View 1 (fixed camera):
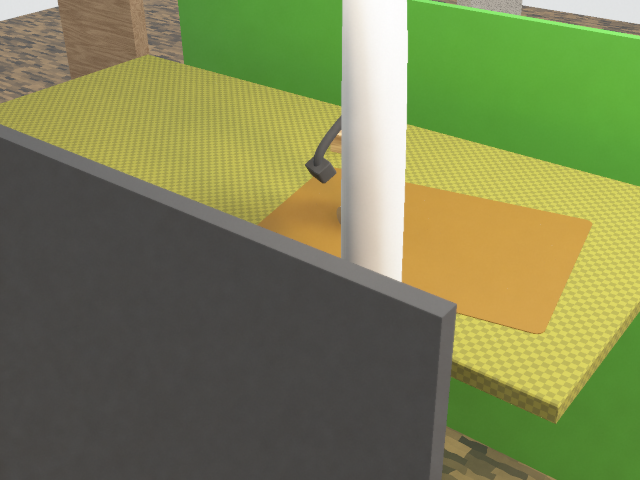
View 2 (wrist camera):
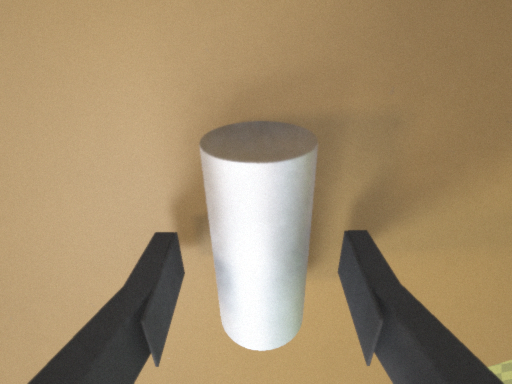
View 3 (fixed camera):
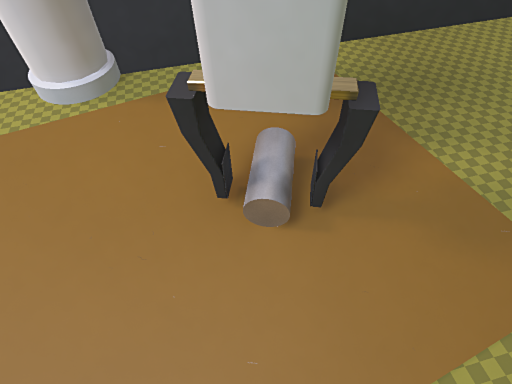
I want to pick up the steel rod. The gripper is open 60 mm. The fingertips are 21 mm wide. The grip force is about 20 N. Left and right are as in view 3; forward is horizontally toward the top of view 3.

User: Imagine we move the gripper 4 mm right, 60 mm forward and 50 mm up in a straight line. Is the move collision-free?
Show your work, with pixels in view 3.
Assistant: Path of the gripper's tip: [269, 191] to [273, 88]
Height above the table: 10 mm to 60 mm
Nothing is in the way.
Answer: Yes.
